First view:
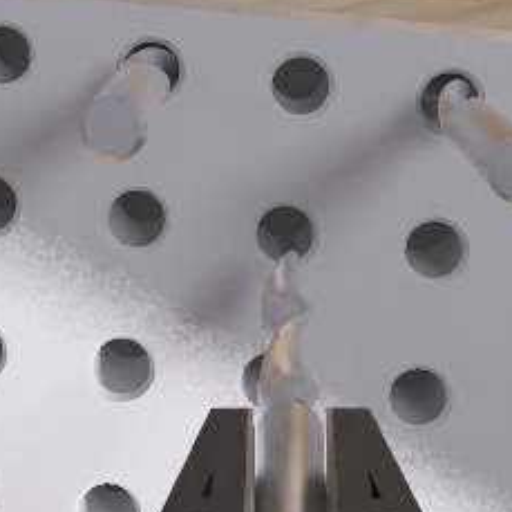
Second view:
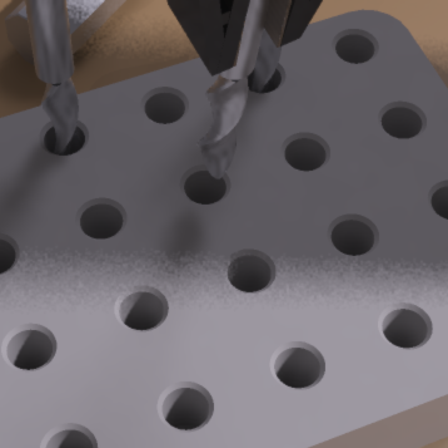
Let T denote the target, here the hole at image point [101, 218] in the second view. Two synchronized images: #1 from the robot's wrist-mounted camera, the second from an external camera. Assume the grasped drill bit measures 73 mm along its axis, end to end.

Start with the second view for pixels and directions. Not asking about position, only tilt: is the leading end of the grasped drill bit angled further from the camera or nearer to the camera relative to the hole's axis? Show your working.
If it were straight, the grasped drill bit would be seen about 38° from end-on
It's seen about 28° from end-on
Its back end leans 38 - 28 = 10° nearer to the camera, so its leading end points further from the camera
=> Further
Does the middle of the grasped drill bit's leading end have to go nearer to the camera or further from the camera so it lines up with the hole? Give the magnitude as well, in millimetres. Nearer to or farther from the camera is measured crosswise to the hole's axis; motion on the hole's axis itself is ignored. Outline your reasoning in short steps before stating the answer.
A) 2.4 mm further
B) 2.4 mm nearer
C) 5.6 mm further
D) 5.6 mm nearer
The second view: leading end at (213,162), hole at (101,218)
The first view: leading end at (288,273), hole at (135,220)
Let g be the gap along the axis, d the offset away from the second view's camera, and s the offset to the right in the second view
s ≈ 24.9 mm
In the second view it looks 9.6 mm out along the axis: 0.58 g + 0.81 d - 0.06 s = 9.6
In the first view it looks -0.7 mm out along the axis: 0.26 g - 0.96 d + 0.07 s = -0.7
Solving: g = 11.3 mm, d = 5.6 mm
=> D
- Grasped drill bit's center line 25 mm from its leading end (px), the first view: (289,360)
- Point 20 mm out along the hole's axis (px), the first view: (123,253)
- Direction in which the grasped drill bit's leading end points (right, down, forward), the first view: [0.03, -0.24, 0.97]
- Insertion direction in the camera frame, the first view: [0.01, -0.04, 1.00]
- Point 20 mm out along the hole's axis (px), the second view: (95,162)
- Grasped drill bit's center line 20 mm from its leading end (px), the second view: (222,116)
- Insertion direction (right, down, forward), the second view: [-0.01, 0.52, 0.85]
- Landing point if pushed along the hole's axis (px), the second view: (212,193)
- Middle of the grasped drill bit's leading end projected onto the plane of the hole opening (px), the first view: (286,253)
